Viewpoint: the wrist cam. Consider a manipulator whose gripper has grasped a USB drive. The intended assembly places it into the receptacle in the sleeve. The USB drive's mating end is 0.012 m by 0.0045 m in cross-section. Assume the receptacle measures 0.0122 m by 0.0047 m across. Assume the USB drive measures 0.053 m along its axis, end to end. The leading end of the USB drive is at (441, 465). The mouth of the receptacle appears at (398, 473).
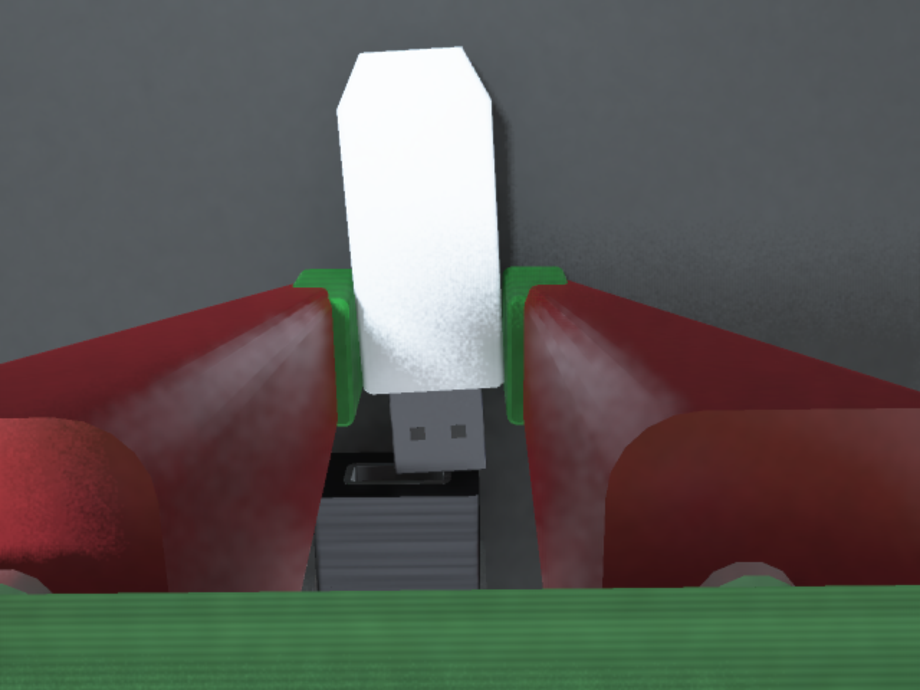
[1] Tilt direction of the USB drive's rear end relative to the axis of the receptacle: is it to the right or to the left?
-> left
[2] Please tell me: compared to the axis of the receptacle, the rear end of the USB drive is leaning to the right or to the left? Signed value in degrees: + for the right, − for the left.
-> -3
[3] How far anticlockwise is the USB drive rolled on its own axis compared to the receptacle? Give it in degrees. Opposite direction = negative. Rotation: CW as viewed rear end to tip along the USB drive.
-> 0
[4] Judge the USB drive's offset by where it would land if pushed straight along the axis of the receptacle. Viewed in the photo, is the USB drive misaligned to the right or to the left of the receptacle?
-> Right
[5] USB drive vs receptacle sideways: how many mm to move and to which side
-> 5.8 mm, left
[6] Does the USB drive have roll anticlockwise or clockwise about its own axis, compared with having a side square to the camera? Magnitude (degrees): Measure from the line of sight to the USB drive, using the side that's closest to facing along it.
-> 3 deg clockwise
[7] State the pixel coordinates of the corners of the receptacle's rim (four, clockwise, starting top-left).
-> (354, 466), (444, 465), (443, 480), (350, 481)
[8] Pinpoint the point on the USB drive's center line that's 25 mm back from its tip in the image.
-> (428, 283)
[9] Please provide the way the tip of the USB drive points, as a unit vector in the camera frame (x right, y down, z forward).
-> [0.06, 0.95, 0.31]
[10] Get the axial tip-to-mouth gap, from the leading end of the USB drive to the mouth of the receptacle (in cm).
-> 0.14
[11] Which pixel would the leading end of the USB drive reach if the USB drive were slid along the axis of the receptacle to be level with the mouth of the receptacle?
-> (441, 474)
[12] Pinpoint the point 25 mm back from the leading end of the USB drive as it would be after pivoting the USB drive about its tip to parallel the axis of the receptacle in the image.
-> (437, 282)
